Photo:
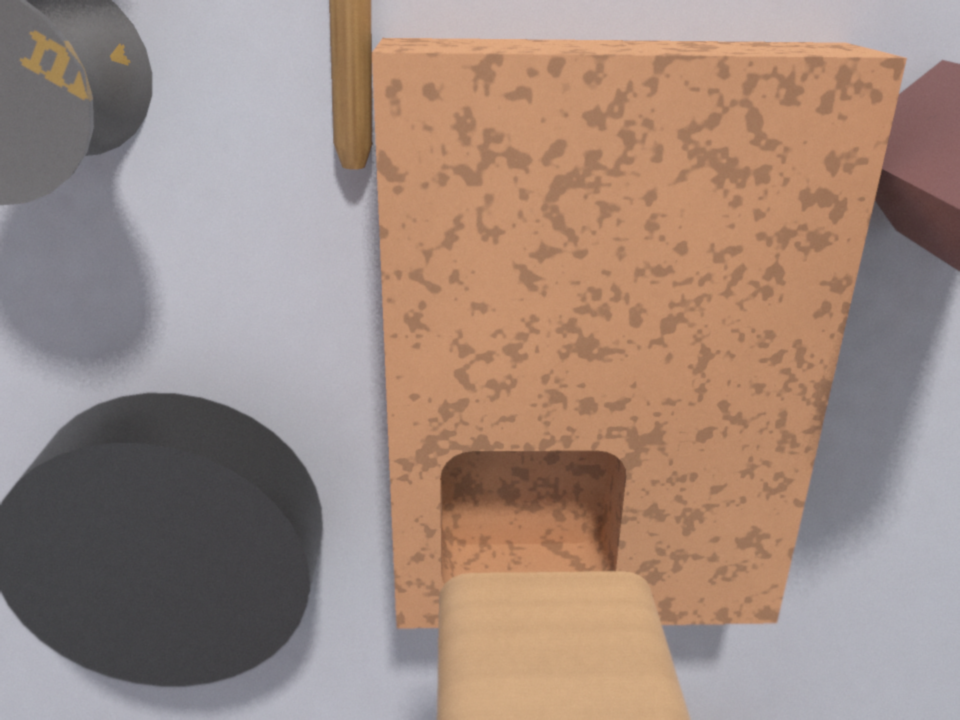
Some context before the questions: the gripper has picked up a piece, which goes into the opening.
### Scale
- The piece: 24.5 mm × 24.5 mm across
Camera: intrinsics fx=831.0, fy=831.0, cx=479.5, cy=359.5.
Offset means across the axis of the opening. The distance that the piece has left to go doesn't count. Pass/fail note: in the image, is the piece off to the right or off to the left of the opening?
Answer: Off to the left
